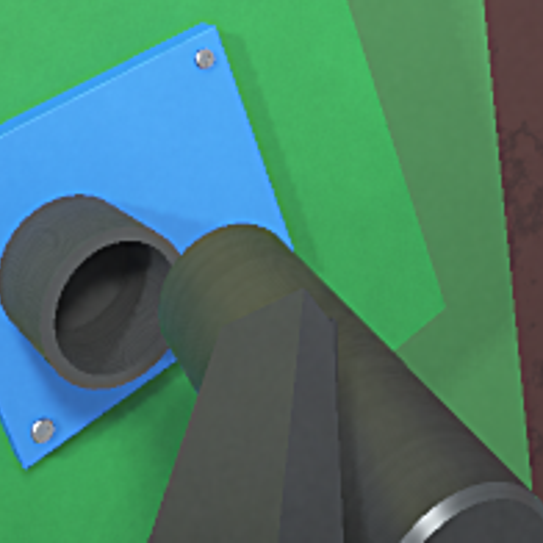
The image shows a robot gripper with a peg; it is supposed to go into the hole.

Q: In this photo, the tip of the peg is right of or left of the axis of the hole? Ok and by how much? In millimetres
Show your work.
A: Tip at (226, 291), hole at (118, 307)
Gap along the axis ≈ 42.4 mm
Pushed straight in, it lands at (115, 220)
Its miss has a component of 3.2 px left
Scale that way ≈ 5.27 px/mm
Offset = 3.2 / 5.27 = 0.6 mm
So: 0.6 mm left

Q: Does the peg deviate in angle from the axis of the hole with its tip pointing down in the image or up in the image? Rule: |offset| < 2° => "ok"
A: up

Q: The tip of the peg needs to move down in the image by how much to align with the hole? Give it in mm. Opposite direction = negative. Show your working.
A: Tip at (226, 291), hole at (118, 307)
Gap along the axis ≈ 42.4 mm
Pushed straight in, it lands at (115, 220)
Its miss has a component of 87.9 px up in the image
Scale that way ≈ 5.51 px/mm
Offset = 87.9 / 5.51 = 16.0 mm
So: 16.0

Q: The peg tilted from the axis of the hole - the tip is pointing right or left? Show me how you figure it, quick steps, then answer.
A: Tip at (226, 291)
50 mm back along its center line: (398, 511)
If it were straight, that would be at (451, 436)
The difference has a component of 52.7 px left
At about 7.89 px/mm, that's 52.7 / 7.89 = 6.7 mm
Its tail end leans asin(6.7 / 50) = 8° that way, so its tip points right
So: right

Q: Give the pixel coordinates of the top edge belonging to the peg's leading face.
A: (230, 227)

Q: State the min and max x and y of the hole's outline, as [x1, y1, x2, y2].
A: [54, 240, 177, 375]

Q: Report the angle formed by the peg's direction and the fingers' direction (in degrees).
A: 31

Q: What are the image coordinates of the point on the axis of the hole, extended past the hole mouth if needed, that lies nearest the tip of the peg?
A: (230, 399)
